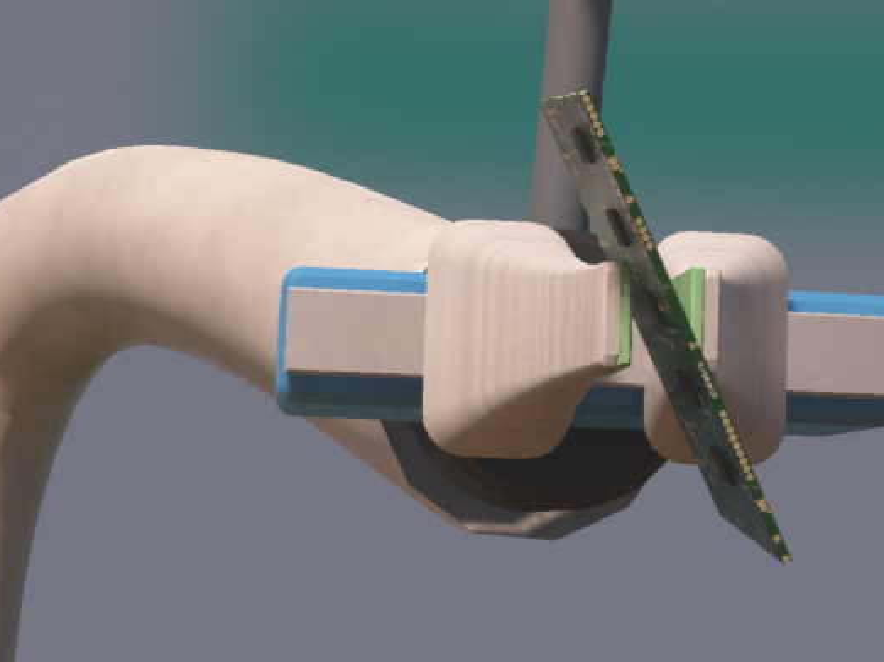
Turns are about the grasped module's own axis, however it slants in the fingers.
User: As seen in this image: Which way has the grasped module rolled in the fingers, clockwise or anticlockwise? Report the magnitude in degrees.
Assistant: Anticlockwise, 28°

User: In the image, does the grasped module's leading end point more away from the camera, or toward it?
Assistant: Toward
